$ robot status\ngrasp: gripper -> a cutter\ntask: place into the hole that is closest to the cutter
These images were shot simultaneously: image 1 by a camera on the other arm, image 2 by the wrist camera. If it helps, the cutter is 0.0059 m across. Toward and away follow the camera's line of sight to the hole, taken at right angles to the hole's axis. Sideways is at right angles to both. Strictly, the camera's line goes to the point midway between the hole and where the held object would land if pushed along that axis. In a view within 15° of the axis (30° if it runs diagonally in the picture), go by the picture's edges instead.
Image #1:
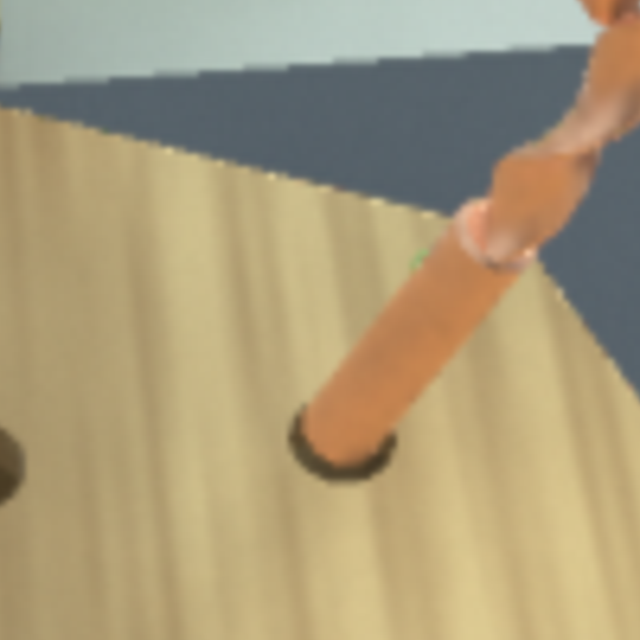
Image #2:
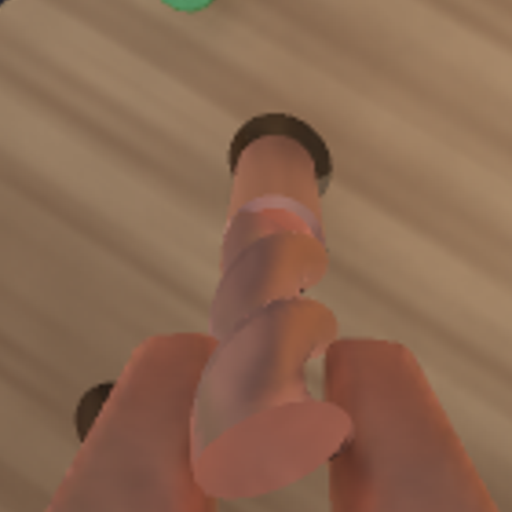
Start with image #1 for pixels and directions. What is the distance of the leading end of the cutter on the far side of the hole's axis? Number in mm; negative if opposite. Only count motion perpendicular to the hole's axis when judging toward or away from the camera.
0
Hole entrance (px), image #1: (342, 438)
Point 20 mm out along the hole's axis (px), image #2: (209, 286)
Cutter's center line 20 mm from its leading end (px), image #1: (448, 295)
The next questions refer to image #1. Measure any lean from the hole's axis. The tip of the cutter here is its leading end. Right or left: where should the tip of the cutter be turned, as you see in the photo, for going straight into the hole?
right
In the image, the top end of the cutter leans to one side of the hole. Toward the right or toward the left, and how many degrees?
Toward the right, 20°
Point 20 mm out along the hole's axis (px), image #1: (356, 283)
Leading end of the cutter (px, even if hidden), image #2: (275, 173)
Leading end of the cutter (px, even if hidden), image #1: (337, 433)
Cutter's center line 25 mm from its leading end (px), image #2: (274, 237)
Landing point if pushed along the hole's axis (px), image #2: (278, 169)
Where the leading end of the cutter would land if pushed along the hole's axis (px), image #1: (336, 439)
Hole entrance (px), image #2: (279, 163)
